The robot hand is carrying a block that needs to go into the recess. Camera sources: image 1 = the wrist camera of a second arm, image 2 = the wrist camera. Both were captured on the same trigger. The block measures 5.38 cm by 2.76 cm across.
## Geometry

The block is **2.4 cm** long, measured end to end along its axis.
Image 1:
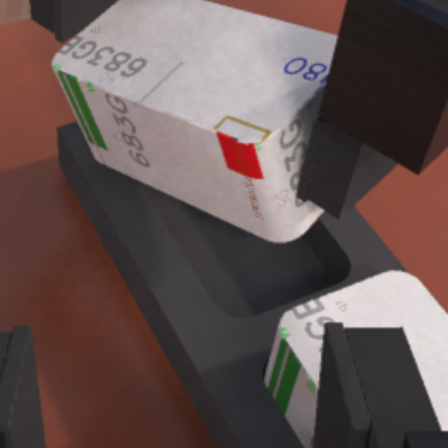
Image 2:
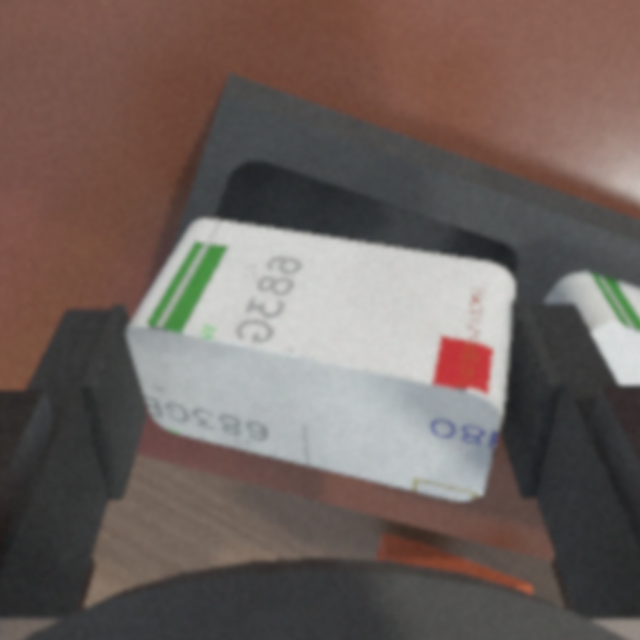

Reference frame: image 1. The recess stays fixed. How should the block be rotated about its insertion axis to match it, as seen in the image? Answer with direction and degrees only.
clockwise 22 degrees

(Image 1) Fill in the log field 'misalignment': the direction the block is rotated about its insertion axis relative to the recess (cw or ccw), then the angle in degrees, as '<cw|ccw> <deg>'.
ccw 22

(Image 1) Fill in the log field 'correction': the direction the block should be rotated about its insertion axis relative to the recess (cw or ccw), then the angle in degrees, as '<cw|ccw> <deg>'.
cw 22

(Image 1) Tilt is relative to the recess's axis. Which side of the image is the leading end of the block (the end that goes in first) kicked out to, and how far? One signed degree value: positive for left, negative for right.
-19°

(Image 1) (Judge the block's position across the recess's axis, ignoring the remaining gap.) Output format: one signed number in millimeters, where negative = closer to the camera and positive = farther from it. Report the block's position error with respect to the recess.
2.2

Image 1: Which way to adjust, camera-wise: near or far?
Near.

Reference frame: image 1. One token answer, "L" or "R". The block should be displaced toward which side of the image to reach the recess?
R
